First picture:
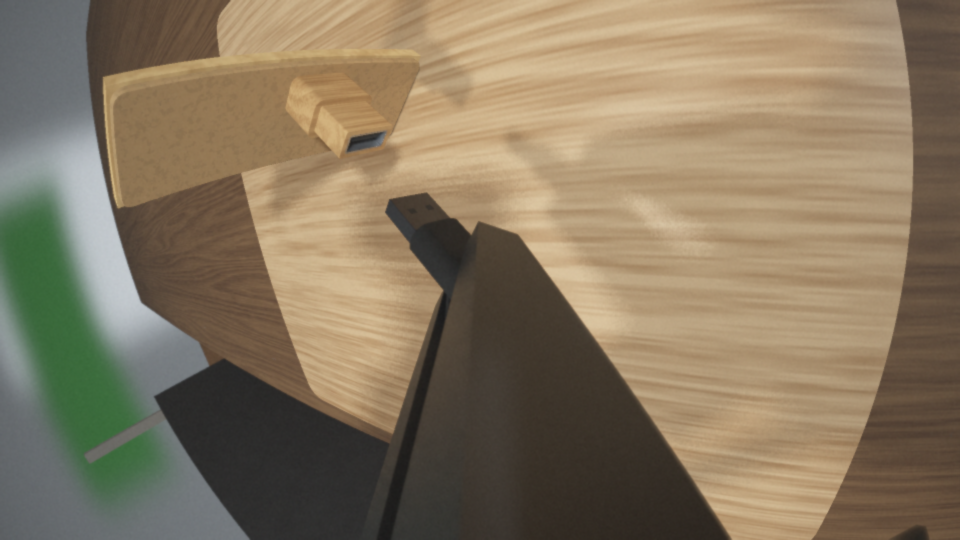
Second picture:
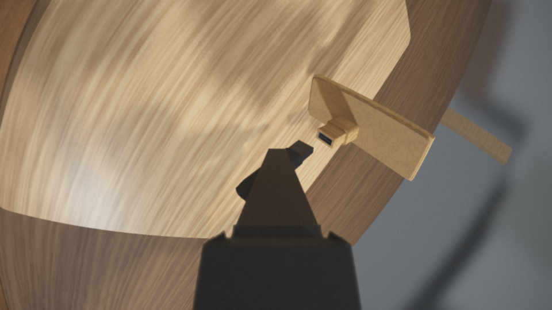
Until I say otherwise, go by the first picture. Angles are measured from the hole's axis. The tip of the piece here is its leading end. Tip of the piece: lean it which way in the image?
Left
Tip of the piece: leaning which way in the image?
Right
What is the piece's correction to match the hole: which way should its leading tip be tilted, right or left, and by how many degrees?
Left, 2.8 degrees
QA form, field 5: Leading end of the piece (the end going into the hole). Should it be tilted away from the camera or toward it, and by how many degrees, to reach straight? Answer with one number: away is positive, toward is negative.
-9.6°
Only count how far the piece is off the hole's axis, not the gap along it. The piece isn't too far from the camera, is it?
Yes, it is.
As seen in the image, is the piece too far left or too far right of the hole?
Too far left
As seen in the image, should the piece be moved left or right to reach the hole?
Right
